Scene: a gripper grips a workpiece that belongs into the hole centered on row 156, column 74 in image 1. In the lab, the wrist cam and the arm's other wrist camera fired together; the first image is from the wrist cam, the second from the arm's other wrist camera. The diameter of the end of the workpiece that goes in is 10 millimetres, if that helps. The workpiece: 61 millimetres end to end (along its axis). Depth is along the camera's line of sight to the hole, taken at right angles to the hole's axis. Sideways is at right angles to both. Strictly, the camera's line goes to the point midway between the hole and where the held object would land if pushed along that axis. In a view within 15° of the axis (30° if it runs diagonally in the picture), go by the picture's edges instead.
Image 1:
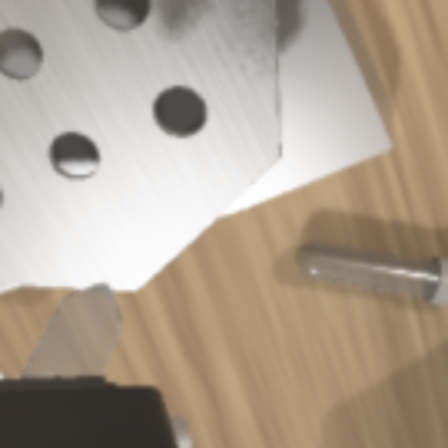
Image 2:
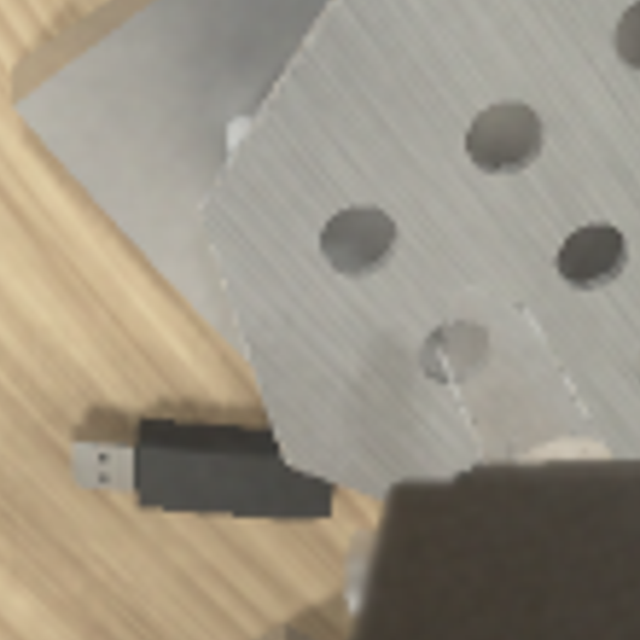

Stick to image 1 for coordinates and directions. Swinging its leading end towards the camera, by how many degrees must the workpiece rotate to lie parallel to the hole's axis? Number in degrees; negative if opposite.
1.5
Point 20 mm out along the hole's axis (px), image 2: [550, 208]
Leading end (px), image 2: [466, 296]
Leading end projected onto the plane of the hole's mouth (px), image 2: [392, 135]

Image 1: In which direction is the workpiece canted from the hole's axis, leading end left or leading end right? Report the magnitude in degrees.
Right, 1.6°
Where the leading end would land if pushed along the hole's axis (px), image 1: [147, 178]
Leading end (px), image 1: [103, 287]
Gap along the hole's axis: 40.1 mm
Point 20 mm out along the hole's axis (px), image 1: [46, 201]
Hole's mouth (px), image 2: [505, 138]
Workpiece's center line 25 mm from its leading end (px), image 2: [541, 449]
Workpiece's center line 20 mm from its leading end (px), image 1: [69, 360]
